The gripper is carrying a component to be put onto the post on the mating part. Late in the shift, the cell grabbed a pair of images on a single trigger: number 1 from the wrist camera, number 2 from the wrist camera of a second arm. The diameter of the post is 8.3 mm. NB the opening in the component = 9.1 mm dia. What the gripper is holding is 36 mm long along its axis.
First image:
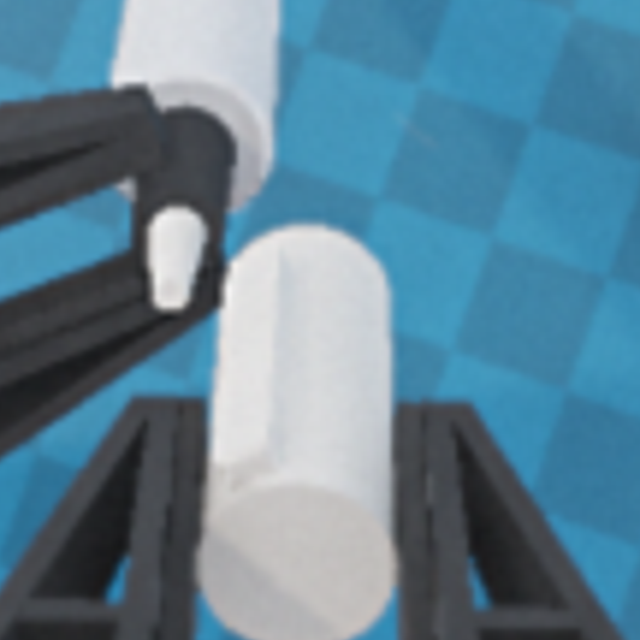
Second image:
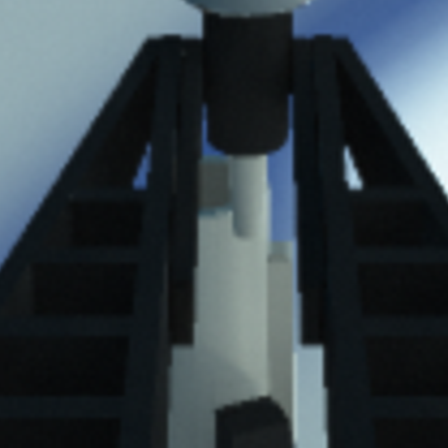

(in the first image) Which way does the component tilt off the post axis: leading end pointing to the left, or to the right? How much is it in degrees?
1° right
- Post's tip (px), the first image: (170, 294)
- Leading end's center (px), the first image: (306, 299)
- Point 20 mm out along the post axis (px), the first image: (154, 435)
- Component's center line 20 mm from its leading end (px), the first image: (301, 436)
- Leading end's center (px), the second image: (207, 184)
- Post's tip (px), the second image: (247, 232)
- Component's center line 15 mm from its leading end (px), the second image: (211, 313)
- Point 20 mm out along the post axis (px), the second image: (247, 409)
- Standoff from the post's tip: 0 mm
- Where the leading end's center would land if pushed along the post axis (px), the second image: (207, 181)
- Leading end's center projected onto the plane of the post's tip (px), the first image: (306, 297)

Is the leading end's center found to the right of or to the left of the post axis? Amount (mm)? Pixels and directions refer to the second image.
4 mm left

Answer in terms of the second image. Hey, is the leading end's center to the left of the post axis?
Yes
